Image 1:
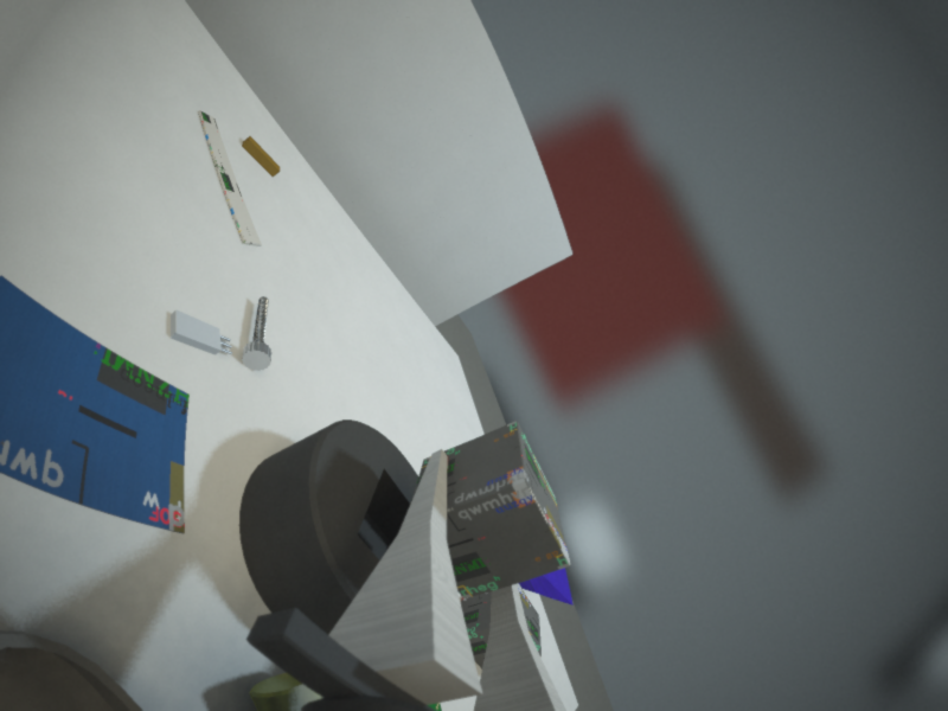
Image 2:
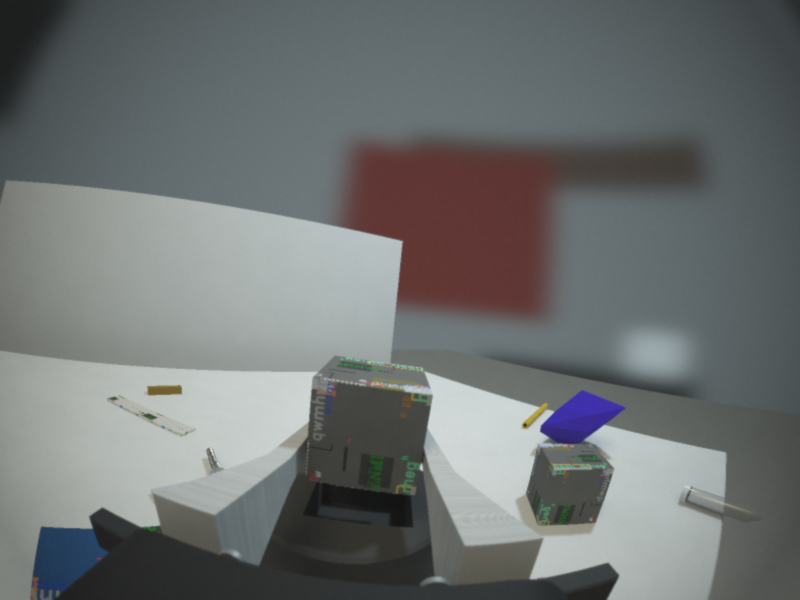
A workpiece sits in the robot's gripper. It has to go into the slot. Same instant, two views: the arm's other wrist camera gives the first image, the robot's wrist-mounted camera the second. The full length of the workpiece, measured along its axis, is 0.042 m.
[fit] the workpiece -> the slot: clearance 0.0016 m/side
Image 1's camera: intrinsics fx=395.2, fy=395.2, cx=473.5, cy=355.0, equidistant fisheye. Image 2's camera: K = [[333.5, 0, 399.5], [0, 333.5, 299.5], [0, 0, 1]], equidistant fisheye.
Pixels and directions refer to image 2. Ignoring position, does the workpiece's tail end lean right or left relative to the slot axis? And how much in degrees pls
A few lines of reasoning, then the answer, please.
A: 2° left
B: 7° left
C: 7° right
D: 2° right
Leading end at [364, 463]
30 mm back along its center line: [372, 400]
If it were straight, that would be at [369, 399]
The difference has a component of 2.7 px right
At about 2.46 px/mm, that's 2.7 / 2.46 = 1.1 mm
Its tail end leans asin(1.1 / 30) = 2° that way, so its leading end points left
Answer: D
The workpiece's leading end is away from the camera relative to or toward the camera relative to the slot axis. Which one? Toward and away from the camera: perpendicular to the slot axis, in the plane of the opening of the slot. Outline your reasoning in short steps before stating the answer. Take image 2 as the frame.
Image 2: leading end at [364, 463], slot at [362, 494]
Image 1: leading end at [441, 527], slot at [403, 536]
Let g be the gap along the axis, d the offset away from image 2's camera, and s the offset to the right in image 2
s ≈ -0.2 mm
In image 2 it looks 13.9 mm out along the axis: 0.84 g + 0.55 d = 13.9
In image 1 it looks 1.7 mm across the axis (down is positive): -0.6 d + 0.8 s = 1.7
Solving: g = 18.6 mm, d = -3.1 mm
Answer: Toward
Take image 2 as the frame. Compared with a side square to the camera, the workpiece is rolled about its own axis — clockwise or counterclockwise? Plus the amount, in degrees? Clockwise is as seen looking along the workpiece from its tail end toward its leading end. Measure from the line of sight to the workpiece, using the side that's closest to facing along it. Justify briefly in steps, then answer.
Across its leading end, its midline runs from [316, 455] to [412, 469]
Square to the camera, that would run from [316, 456] to [412, 469]
So it's rolled about 2° clockwise
Answer: 2° clockwise
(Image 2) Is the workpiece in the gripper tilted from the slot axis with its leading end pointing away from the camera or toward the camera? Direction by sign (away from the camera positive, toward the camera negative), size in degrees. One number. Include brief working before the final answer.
If it were straight, the workpiece would be seen about 62° from end-on
It's seen about 61° from end-on
Its tail end leans 62 - 61 = 1° toward the camera, so its leading end points away from the camera
Answer: 1
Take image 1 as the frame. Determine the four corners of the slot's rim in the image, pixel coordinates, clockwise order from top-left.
[384, 468], [436, 537], [426, 609], [357, 534]
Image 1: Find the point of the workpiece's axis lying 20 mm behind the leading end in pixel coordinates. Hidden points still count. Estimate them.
[488, 511]
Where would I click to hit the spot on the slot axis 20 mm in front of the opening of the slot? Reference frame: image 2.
[365, 458]
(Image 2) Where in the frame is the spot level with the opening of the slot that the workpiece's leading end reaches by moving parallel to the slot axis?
[361, 498]
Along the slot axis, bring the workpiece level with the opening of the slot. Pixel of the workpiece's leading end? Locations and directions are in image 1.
[402, 541]
